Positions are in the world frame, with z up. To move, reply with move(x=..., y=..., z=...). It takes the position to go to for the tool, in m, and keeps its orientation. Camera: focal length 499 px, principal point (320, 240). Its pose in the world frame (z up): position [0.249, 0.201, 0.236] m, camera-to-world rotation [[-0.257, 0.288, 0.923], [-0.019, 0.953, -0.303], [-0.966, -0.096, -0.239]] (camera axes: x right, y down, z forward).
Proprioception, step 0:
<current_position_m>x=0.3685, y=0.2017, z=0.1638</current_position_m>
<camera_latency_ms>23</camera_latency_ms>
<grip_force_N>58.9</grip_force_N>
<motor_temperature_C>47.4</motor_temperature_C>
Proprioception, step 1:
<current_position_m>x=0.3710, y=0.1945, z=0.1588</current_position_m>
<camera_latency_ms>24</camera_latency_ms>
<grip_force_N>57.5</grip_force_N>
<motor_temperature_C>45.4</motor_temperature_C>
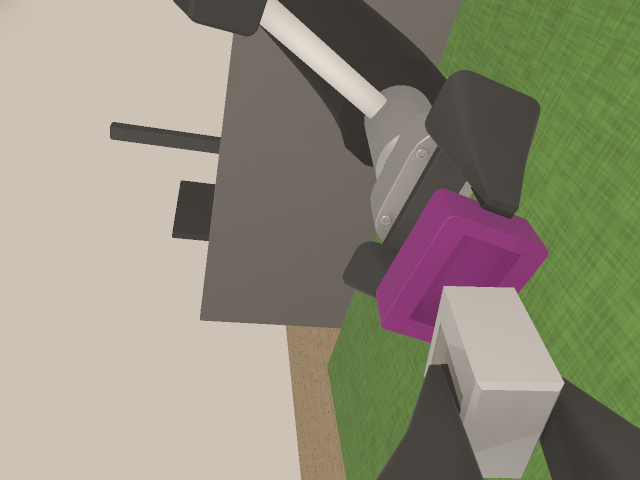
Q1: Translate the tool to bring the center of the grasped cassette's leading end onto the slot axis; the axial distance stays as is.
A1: move(x=0.3687, y=0.1932, z=0.1561)
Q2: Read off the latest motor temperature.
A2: 45.4 C
